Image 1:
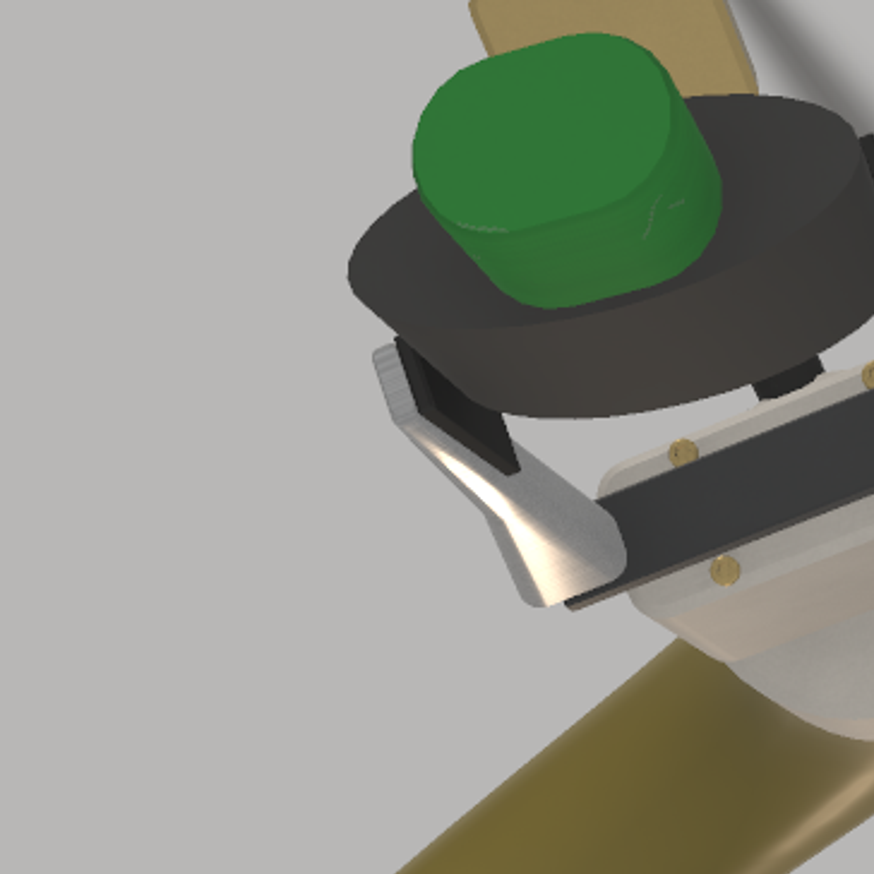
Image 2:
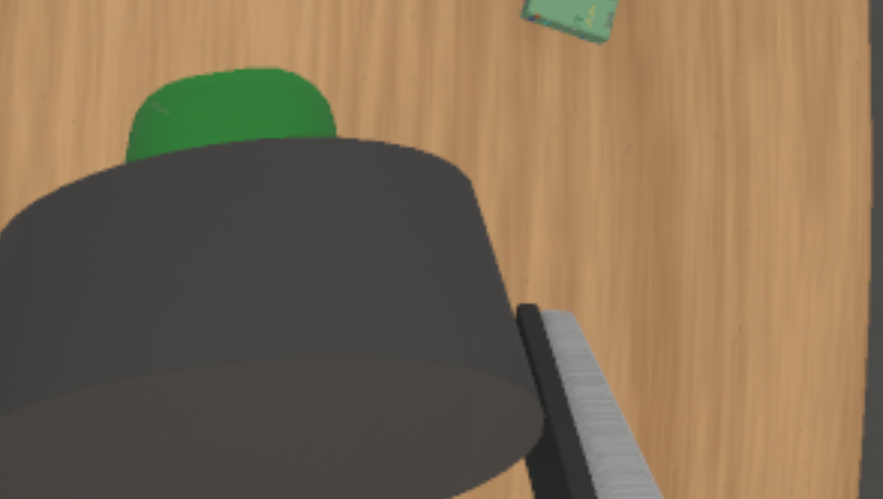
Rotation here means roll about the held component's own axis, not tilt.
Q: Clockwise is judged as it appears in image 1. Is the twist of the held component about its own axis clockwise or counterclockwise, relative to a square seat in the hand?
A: Clockwise

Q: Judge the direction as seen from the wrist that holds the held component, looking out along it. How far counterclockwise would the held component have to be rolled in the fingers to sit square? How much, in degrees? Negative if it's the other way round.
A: -8

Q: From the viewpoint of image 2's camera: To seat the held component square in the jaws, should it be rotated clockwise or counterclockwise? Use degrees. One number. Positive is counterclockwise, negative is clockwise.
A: -8
